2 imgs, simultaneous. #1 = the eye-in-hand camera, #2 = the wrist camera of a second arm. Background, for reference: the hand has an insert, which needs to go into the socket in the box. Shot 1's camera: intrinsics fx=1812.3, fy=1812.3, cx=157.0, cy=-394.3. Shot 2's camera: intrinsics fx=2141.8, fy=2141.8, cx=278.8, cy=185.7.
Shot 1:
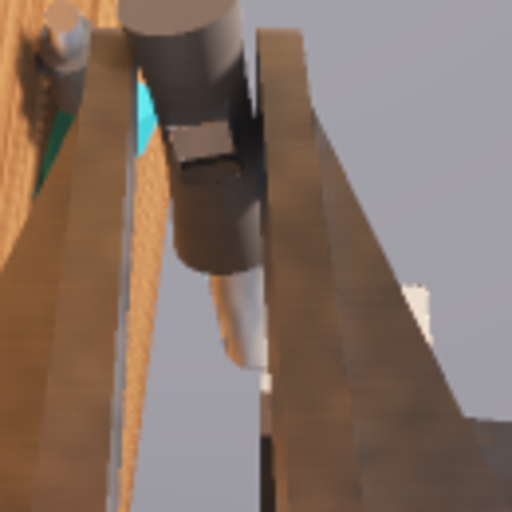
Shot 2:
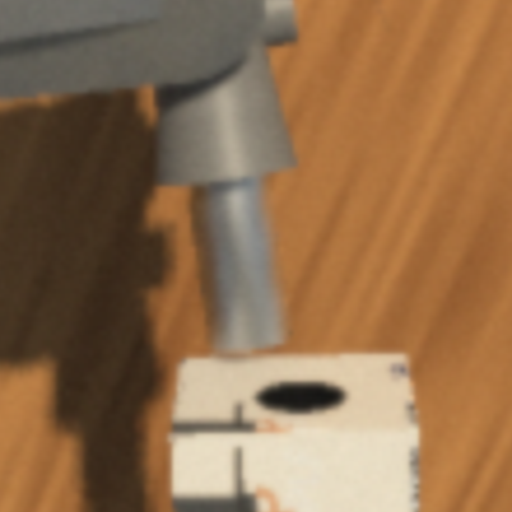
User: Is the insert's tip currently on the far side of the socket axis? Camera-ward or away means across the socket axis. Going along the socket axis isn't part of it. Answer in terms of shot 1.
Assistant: no
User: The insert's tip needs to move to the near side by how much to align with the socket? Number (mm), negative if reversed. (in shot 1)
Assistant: -4
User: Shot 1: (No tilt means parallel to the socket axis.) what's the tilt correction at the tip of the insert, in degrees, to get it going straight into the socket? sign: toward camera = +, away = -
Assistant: +7°
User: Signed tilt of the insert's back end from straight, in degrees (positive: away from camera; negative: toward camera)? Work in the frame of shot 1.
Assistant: -7°
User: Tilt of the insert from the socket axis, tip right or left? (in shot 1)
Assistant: right
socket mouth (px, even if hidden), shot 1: (358, 333)
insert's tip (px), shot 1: (259, 345)
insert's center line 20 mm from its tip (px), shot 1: (220, 181)
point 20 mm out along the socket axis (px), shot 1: (362, 156)
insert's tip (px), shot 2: (251, 344)
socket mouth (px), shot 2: (300, 396)
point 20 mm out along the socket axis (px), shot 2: (296, 145)
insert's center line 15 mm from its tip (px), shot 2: (225, 162)
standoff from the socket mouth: 1 mm
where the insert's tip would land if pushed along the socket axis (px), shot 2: (251, 354)
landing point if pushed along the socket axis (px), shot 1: (259, 352)
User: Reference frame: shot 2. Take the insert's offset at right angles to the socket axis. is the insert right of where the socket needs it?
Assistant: no
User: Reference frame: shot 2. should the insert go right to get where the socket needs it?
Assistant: yes
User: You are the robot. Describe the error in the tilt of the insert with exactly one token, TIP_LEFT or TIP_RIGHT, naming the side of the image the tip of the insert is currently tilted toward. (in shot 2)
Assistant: TIP_RIGHT
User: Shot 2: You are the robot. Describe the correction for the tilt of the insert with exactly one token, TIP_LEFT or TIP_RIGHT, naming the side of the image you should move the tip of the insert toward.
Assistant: TIP_LEFT
